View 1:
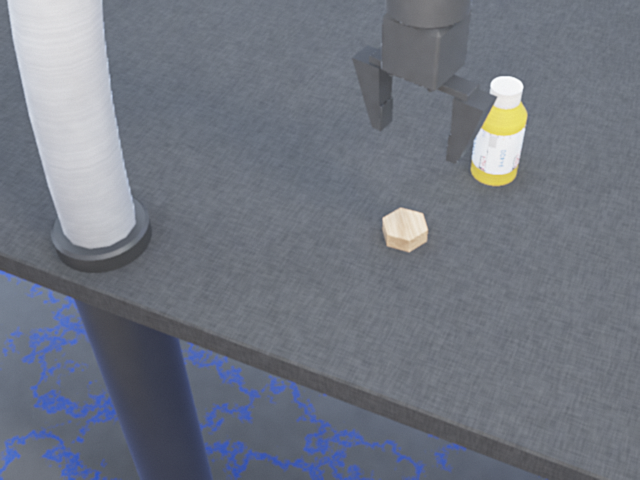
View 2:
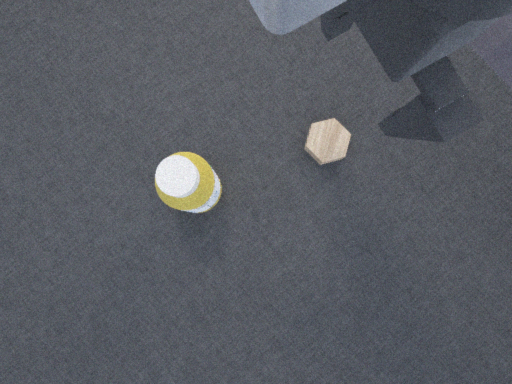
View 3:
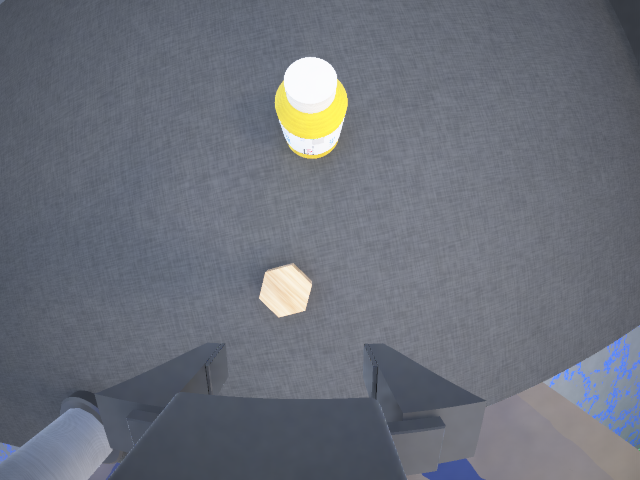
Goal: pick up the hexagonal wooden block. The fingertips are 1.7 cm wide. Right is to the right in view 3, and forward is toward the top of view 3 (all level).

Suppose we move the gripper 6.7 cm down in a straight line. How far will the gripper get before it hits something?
All the way
